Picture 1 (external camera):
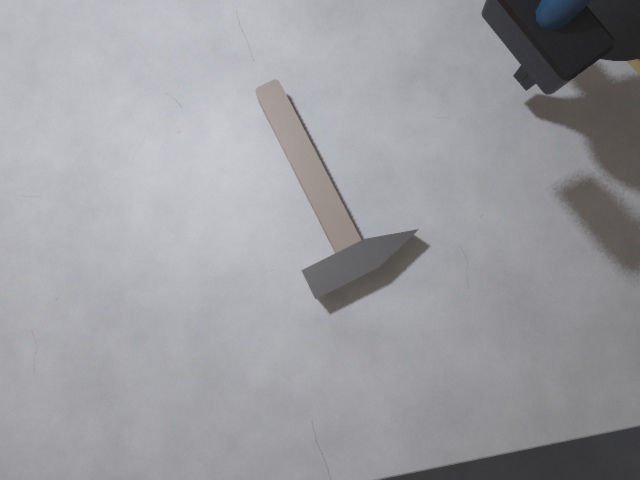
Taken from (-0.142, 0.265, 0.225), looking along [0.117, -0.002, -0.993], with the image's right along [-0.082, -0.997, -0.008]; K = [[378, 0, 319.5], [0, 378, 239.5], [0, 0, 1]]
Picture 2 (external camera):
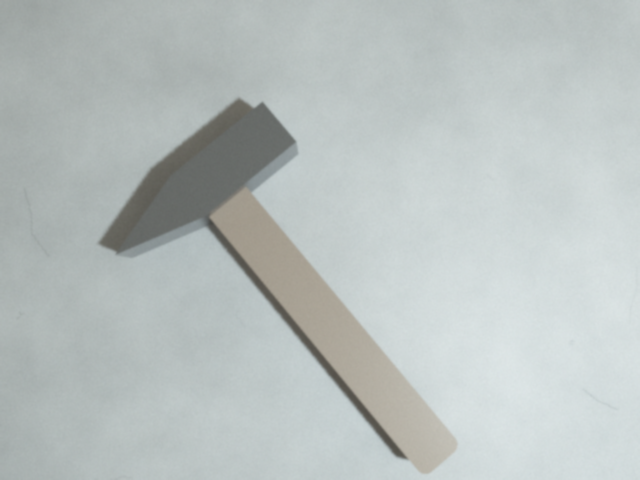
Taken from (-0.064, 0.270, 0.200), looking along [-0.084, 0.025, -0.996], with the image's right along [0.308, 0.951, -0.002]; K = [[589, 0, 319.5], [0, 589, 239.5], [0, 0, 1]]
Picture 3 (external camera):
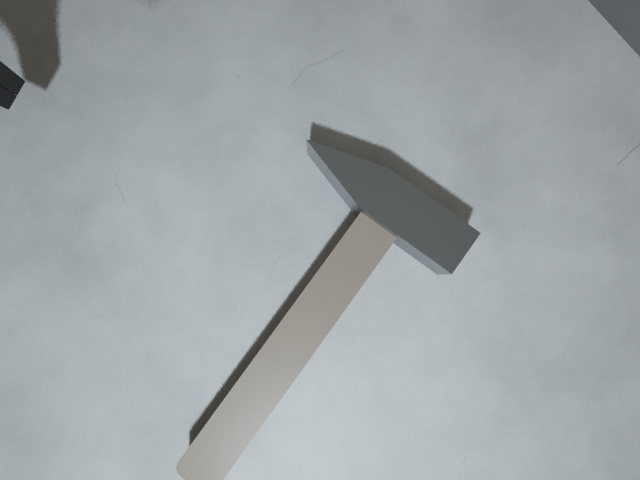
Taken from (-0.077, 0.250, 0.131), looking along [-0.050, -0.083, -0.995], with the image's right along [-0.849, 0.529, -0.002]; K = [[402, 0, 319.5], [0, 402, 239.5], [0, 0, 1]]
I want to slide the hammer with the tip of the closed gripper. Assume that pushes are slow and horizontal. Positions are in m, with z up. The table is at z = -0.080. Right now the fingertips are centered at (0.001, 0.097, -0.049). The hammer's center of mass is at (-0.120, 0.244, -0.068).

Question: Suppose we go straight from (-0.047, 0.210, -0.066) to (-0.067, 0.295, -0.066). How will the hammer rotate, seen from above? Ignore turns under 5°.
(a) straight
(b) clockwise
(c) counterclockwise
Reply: c
